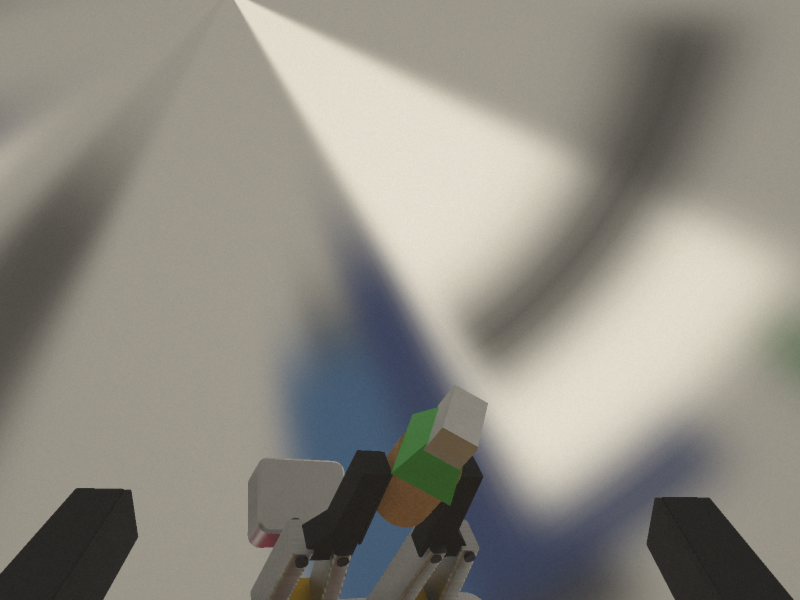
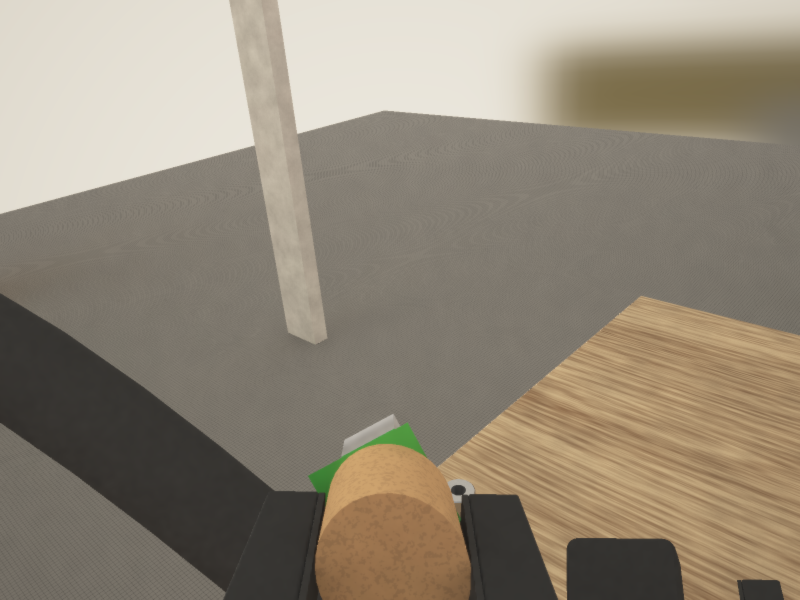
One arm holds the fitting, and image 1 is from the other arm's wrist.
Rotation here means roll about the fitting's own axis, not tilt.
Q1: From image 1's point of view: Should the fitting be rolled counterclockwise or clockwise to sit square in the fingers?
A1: Counterclockwise
